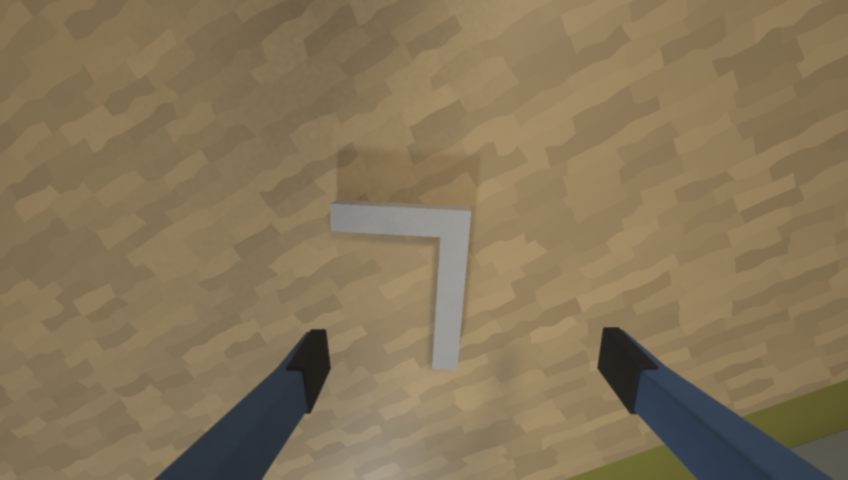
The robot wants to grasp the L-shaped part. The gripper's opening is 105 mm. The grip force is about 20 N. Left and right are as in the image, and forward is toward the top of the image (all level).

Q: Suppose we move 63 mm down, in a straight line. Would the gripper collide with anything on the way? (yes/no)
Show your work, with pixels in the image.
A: Path of the gripper's tip: [462, 348] to [453, 282]
Height above the table: 84 mm to 20 mm
Nothing is in the way.
Answer: no
